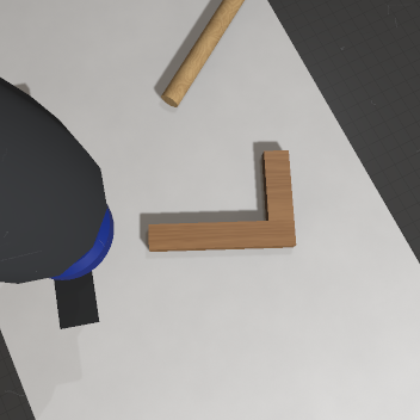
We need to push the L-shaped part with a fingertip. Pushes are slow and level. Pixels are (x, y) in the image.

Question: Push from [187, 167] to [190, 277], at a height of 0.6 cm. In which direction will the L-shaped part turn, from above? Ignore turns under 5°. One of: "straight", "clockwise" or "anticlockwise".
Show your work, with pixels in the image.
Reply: In the image, it goes mostly down.
The center of mass is at [240, 219].
The push's line passes left of the center of mass.
Pushing down, left of the center of mass, turns it counterclockwise.
Answer: anticlockwise
